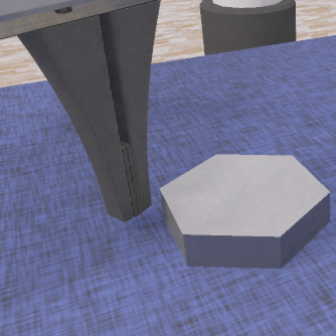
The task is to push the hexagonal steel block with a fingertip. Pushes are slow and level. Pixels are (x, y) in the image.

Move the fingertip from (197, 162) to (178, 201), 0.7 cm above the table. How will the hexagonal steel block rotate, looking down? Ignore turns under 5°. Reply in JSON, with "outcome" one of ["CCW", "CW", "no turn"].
{"outcome": "CCW"}
